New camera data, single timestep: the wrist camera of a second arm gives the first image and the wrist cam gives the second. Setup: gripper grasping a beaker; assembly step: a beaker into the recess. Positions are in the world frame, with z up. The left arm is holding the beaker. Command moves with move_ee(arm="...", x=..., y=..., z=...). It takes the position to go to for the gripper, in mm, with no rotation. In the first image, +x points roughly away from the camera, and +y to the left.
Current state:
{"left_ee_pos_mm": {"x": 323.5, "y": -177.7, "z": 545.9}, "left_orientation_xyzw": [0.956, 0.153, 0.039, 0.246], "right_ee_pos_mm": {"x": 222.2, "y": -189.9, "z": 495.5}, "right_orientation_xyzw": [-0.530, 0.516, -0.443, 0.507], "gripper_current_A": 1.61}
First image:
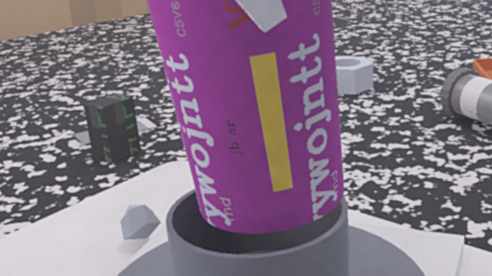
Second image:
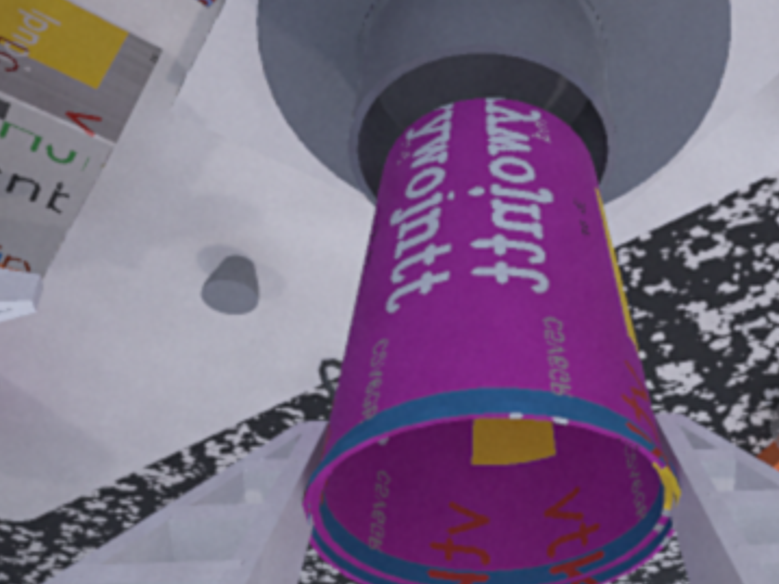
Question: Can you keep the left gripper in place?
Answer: move_ee(arm="left", x=323.5, y=-177.7, z=545.9)

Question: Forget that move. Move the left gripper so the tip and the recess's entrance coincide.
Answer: move_ee(arm="left", x=320.3, y=-172.2, z=541.8)
